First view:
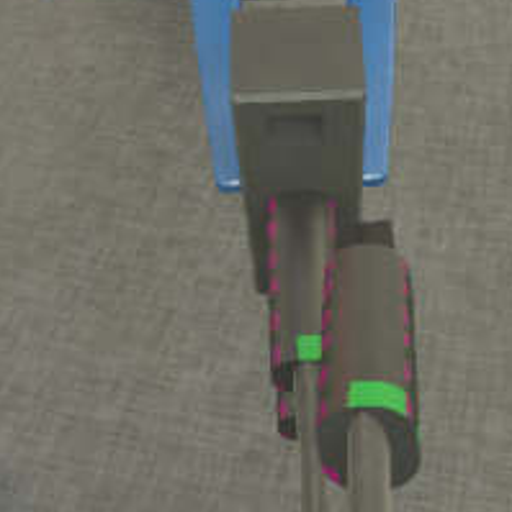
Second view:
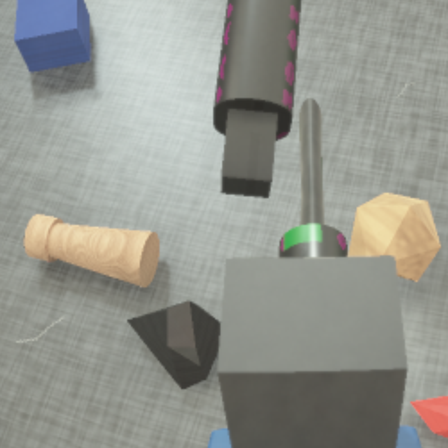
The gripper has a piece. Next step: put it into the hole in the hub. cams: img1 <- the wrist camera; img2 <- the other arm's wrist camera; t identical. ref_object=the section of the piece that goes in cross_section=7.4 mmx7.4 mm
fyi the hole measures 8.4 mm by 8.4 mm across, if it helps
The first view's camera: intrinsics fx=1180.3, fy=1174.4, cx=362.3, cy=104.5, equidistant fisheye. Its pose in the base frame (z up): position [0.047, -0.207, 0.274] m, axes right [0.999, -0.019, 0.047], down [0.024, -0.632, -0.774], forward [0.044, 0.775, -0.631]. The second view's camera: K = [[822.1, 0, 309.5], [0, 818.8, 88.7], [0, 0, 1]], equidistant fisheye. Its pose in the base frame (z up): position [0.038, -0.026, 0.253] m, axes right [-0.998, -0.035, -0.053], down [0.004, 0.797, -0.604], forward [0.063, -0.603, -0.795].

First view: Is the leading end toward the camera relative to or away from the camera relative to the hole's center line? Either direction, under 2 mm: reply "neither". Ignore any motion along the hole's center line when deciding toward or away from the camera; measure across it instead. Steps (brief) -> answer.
The first view: leading end at [368, 240], hole at [296, 130]
The second view: leading end at [245, 187], hole at [315, 298]
Let g be the gap along the axis, d the offset away from the first view's camera, and s the offset to the right in the first view
s ≈ 9.9 mm
In the first view it looks 16.7 mm out along the axis: 0.83 g + 0.55 d - 0.02 s = 16.7
In the second view it looks 16.5 mm out along the axis: 0.78 g - 0.63 d + 0.02 s = 16.5
Solving: g = 20.6 mm, d = -0.4 mm
So: neither
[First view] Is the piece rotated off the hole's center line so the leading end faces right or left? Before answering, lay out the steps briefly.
Leading end at [368, 240]
30 mm back along its center line: [368, 382]
If it were straight, that would be at [384, 433]
The difference has a component of 14.1 px left
At about 7.65 px/mm, that's 14.1 / 7.65 = 1.8 mm
Its rear end leans asin(1.8 / 30) = 3° that way, so its leading end points right
So: right
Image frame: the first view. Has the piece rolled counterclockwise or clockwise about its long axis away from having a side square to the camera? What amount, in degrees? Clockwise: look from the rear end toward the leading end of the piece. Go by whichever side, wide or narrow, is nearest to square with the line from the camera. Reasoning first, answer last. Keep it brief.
Across its leading end, its midline runs from [343, 243] to [393, 238]
Square to the camera, that would run from [343, 240] to [394, 240]
So it's rolled about 7° counterclockwise
So: counterclockwise, 7 degrees
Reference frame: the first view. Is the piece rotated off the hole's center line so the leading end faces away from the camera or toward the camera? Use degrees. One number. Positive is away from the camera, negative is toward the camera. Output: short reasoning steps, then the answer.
If it were straight, the piece would be seen about 62° from end-on
It's seen about 37° from end-on
Its rear end leans 62 - 37 = 25° toward the camera, so its leading end points away from the camera
So: +25
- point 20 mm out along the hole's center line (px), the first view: [301, 243]
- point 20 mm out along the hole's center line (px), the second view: [312, 192]
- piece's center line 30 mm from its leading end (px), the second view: [262, 17]
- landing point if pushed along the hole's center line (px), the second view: [238, 295]
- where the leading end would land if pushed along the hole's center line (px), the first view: [359, 125]
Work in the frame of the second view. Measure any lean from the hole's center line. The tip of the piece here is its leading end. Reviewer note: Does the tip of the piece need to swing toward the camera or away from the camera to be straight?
The tip needs to swing 25° toward the camera.
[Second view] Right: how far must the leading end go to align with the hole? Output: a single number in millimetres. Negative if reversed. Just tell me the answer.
+9.9
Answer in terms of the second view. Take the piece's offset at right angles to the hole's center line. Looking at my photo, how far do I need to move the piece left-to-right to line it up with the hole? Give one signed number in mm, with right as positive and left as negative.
+9.9 mm
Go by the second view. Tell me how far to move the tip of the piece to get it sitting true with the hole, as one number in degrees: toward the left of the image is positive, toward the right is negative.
-3°
